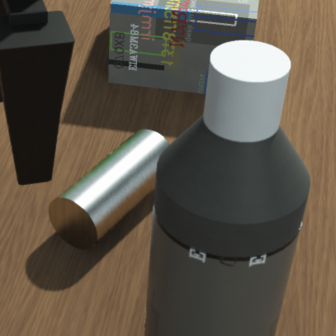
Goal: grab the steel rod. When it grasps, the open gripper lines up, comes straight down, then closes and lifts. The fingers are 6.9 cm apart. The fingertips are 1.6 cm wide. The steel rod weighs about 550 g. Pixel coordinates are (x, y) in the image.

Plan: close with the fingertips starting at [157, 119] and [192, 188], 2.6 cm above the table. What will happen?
It slips out as the fingers close.
